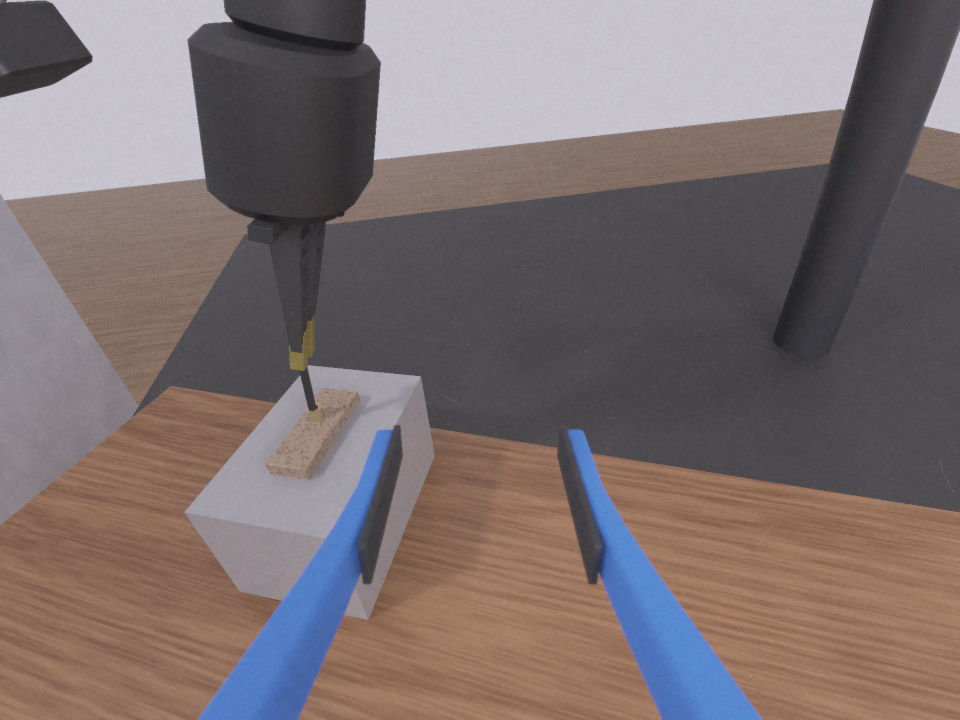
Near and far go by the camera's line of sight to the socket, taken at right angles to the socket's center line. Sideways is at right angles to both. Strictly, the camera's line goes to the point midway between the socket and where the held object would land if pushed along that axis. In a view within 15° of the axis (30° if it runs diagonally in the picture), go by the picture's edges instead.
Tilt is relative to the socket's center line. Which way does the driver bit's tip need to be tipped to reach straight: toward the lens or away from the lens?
Toward the lens, by 5°.
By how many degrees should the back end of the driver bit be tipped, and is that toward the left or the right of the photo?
5°, toward the left.
